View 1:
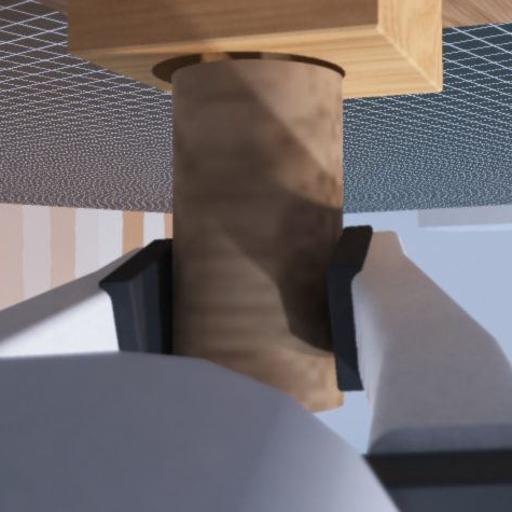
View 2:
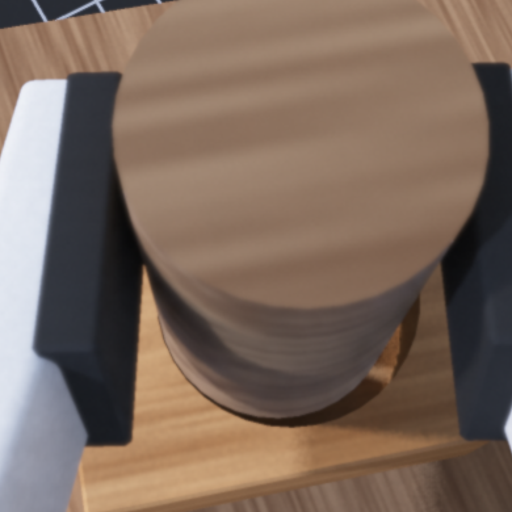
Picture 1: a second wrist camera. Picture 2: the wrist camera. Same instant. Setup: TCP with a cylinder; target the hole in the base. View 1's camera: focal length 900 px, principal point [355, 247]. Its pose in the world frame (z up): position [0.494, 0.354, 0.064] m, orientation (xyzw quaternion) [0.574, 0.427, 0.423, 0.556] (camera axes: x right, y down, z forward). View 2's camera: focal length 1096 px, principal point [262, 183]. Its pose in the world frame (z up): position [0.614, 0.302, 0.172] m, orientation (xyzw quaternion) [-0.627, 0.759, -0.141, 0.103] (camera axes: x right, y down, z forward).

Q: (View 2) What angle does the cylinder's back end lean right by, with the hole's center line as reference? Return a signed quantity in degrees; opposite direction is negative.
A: 0
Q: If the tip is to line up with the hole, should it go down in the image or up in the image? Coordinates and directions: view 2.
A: up
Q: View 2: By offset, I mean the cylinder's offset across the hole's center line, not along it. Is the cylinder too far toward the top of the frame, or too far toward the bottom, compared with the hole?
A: Too far toward the bottom
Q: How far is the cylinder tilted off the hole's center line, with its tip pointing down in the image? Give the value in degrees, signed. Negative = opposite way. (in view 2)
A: 0
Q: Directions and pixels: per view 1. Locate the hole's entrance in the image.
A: [249, 74]
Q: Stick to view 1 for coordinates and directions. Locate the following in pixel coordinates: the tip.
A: [258, 79]
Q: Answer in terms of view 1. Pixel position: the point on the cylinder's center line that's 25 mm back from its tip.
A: [258, 213]
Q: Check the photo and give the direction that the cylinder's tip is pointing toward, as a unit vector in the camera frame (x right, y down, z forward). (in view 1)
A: [-0.01, -1.00, 0.02]
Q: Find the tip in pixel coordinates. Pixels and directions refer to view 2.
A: [275, 300]
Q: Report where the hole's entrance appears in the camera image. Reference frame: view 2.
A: [288, 293]
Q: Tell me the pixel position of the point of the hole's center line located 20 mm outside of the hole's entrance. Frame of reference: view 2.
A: [295, 251]
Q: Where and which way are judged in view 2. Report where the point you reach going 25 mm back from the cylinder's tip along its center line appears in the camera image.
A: [283, 246]
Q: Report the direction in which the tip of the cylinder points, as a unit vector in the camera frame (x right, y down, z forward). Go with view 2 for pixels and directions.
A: [-0.02, 0.34, 0.94]
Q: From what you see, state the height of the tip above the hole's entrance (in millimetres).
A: 1.2
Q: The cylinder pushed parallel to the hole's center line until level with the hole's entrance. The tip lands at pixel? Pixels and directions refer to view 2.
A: [275, 302]
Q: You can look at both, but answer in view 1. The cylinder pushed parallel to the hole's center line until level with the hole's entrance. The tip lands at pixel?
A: [258, 72]
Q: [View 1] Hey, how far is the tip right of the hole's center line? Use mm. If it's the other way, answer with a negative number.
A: +1.5
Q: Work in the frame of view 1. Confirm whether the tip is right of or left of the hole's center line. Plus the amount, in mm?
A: 1.5 mm right
